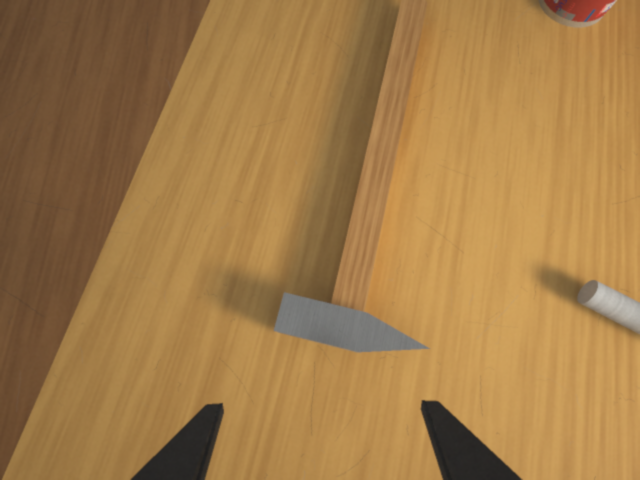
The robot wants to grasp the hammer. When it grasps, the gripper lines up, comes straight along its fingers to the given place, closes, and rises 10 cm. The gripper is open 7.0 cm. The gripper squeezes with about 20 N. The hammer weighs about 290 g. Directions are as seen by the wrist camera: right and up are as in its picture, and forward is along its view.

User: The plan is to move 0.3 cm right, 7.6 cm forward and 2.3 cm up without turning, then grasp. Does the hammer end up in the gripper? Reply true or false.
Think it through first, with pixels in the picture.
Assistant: Open fingertips: (264, 304) and (389, 302)
Their height above the table: 1.9 cm
Way in: clear.
The fingers overlap it by 0.5 cm from their tips.
They meet a corner or a slope.
That's too steep for friction to hold.
Answer: false
